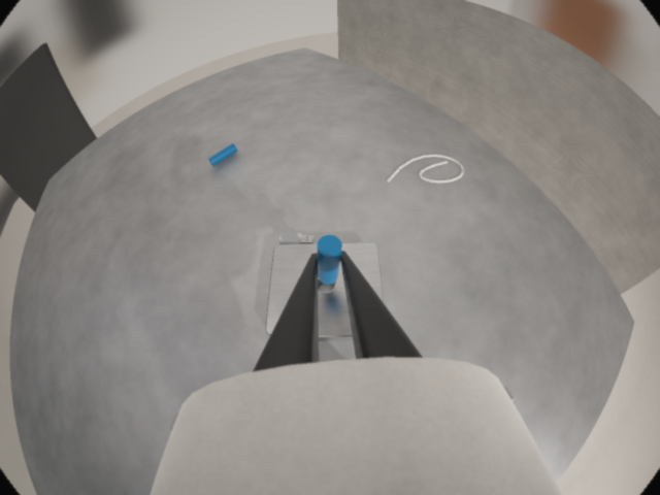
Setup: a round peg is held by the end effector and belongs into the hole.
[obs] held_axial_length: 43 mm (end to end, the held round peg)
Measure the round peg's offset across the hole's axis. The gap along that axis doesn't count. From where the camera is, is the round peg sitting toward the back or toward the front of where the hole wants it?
front
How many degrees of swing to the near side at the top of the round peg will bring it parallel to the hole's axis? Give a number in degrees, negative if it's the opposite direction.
-1
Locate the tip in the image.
(328, 275)
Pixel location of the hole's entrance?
(325, 283)
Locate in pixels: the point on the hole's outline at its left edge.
(316, 284)
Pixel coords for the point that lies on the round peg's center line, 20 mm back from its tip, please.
(328, 262)
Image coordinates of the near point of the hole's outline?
(326, 292)
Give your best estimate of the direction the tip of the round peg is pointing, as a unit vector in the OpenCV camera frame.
[-0.03, 0.50, 0.86]
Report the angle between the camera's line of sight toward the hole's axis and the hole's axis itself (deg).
22°
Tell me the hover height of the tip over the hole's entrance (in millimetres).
23.8 mm
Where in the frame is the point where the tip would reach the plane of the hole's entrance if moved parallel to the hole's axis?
(329, 287)
